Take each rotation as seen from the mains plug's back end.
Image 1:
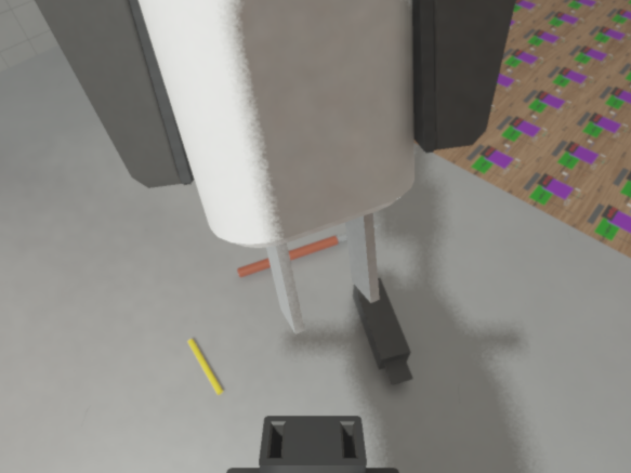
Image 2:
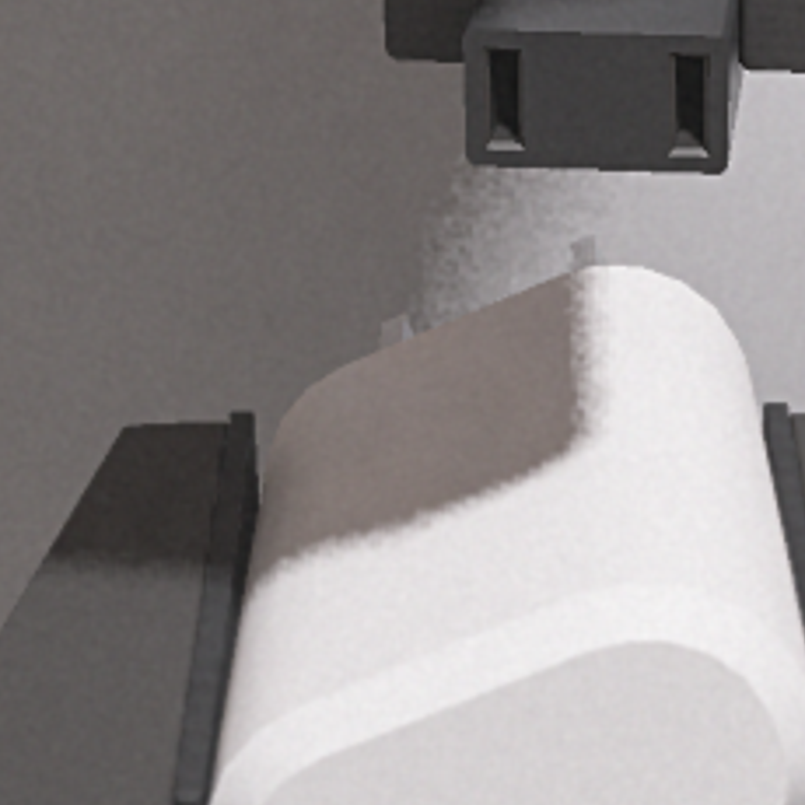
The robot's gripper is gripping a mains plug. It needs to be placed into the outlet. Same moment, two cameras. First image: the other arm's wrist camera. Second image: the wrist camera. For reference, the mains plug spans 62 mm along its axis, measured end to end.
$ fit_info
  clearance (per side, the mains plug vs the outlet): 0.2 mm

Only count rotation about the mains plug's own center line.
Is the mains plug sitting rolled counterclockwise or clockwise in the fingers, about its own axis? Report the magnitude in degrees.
23° counterclockwise

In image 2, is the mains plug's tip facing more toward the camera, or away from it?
away
